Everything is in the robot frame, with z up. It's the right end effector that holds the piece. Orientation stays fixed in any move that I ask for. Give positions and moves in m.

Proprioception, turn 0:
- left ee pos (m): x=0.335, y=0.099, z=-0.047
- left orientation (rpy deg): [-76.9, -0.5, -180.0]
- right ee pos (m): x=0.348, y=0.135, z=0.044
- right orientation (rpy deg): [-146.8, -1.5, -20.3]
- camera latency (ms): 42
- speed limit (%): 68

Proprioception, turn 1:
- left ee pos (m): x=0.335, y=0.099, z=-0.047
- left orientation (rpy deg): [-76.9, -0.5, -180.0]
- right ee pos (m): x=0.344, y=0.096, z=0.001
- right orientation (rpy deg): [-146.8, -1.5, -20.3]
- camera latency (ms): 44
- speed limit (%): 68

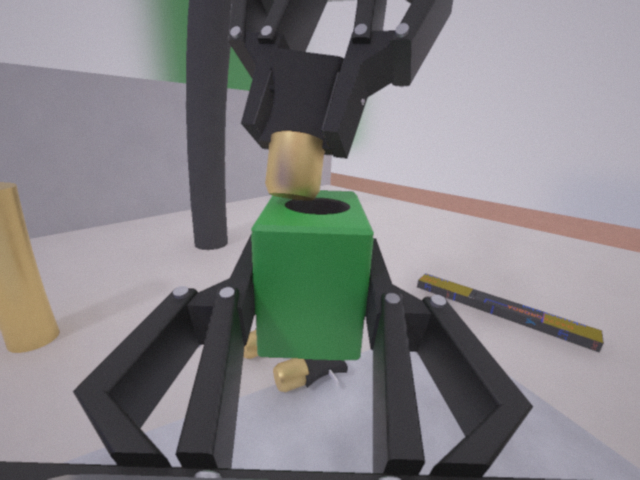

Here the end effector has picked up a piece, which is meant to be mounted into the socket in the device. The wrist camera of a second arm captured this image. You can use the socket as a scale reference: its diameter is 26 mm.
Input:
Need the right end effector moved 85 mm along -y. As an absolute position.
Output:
x=0.344, y=0.011, z=0.001

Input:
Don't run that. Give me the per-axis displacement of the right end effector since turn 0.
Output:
x=-0.004, y=-0.039, z=-0.043
